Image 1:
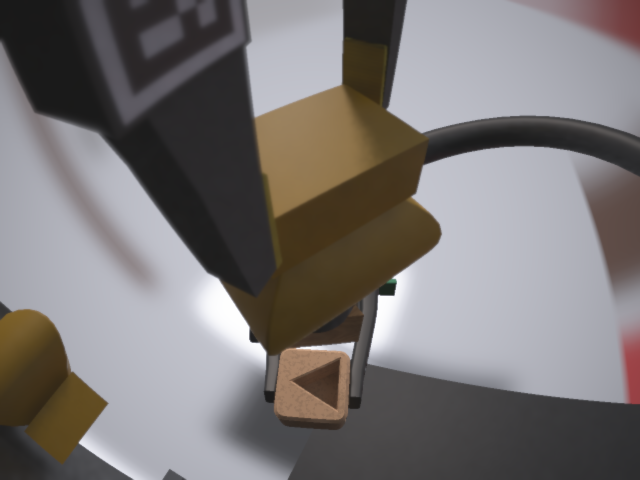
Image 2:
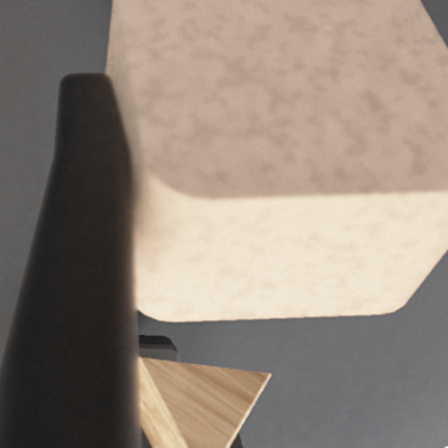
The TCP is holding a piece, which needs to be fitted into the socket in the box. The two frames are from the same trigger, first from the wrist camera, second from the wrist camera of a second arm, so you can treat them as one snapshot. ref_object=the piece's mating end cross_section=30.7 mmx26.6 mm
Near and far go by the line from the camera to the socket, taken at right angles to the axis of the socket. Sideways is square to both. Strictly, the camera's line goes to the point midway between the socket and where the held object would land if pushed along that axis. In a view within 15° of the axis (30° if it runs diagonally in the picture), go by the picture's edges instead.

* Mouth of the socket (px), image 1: (323, 383)
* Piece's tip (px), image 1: (319, 327)
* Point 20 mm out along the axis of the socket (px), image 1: (322, 373)
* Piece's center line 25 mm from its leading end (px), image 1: (318, 300)
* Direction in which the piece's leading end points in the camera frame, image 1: [0.03, 0.61, 0.80]
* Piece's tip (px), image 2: (205, 401)
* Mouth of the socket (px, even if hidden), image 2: (278, 200)
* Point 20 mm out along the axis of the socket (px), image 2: (250, 266)
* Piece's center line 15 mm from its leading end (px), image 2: (193, 426)
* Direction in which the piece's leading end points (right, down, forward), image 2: [0.00, -0.64, -0.77]
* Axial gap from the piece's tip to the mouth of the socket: 65 mm
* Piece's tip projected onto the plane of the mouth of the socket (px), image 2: (278, 238)
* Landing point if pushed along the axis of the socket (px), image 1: (320, 371)
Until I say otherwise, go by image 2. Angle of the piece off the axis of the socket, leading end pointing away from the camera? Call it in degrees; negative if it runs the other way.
0.0
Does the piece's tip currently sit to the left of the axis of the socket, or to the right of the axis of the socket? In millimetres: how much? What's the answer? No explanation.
Right, 2 mm
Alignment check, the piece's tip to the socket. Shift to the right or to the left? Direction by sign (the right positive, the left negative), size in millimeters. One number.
-2
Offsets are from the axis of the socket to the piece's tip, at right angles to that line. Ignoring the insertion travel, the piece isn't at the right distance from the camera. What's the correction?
Move it farther from the camera.
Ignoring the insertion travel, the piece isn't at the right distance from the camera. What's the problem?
It's too close to the camera.
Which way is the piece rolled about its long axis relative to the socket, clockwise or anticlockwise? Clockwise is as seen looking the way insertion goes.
Anticlockwise
